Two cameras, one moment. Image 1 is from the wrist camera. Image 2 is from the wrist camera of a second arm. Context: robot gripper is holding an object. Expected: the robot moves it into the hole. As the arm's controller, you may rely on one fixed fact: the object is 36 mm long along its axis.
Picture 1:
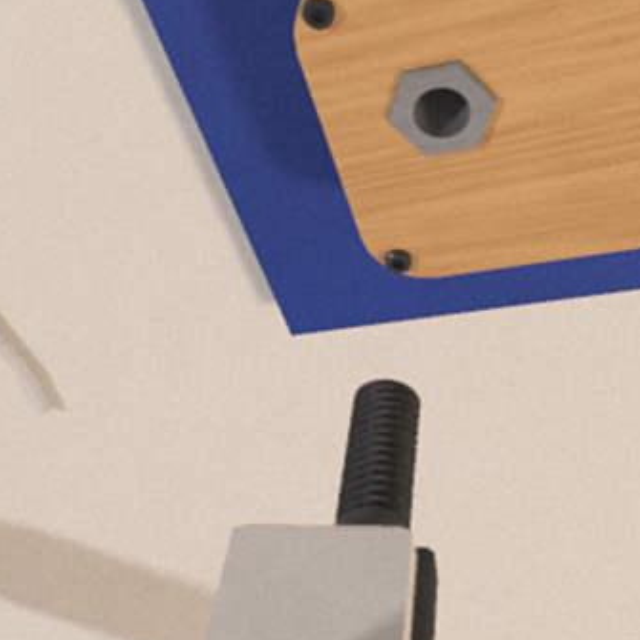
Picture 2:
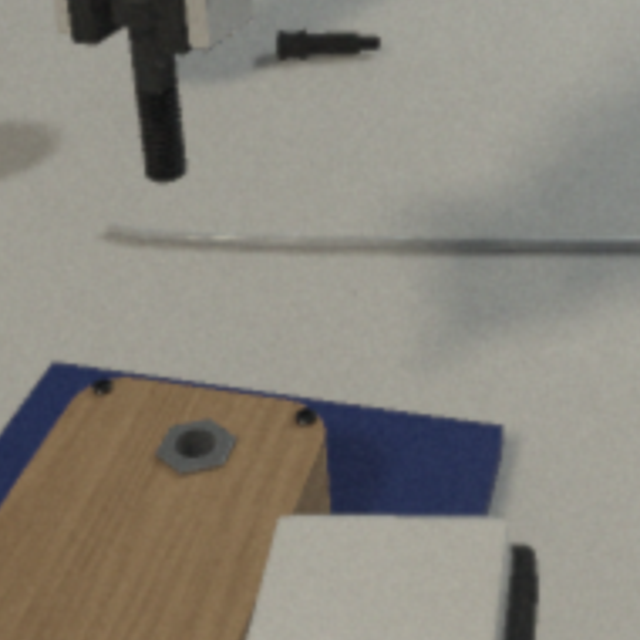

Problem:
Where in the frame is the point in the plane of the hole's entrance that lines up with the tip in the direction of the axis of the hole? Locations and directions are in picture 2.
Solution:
(202,434)
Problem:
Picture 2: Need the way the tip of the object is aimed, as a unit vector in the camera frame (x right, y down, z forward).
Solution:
[-0.01, 0.79, 0.62]
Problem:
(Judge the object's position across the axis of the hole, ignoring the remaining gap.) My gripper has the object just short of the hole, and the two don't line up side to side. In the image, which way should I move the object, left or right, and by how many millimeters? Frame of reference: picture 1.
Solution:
Right, 3 mm
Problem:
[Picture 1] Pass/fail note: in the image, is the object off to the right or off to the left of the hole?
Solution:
Off to the left
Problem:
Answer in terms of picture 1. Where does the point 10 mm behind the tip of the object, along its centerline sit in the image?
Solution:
(379,469)
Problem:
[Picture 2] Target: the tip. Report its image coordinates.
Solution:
(166,173)
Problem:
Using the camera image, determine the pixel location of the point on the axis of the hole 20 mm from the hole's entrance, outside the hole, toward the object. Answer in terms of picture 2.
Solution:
(183,368)
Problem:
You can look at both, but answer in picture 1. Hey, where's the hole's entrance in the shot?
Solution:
(441,113)
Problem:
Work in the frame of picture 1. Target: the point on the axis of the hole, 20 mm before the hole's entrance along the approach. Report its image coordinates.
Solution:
(435,185)
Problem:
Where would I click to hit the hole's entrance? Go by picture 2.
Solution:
(195,443)
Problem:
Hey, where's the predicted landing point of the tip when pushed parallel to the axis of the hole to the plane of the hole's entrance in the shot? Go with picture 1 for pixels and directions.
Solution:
(421,114)
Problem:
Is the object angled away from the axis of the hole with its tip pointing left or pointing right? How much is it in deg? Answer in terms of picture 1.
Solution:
0.0°
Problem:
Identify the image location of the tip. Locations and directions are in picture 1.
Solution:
(387,400)
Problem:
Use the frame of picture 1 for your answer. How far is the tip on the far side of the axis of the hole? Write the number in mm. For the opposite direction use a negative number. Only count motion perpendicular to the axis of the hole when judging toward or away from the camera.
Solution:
1
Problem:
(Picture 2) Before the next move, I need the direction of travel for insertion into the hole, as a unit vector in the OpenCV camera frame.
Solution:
[-0.01, 0.79, 0.62]
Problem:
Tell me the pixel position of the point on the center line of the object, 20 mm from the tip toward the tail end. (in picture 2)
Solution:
(155,73)
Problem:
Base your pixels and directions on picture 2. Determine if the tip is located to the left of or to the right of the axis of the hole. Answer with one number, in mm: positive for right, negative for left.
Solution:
2
